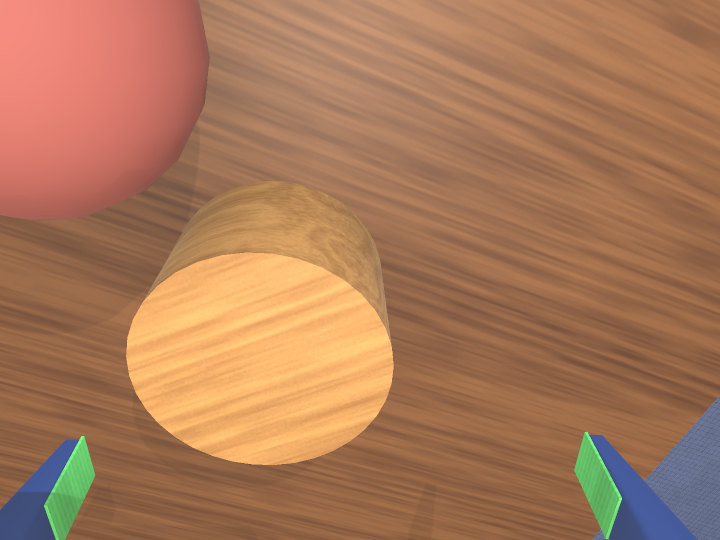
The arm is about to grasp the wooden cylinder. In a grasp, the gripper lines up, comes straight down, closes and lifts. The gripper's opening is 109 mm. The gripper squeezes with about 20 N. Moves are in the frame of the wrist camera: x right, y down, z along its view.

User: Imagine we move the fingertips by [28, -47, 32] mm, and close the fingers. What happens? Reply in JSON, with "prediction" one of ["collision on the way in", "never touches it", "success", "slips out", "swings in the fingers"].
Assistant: {"prediction": "collision on the way in"}
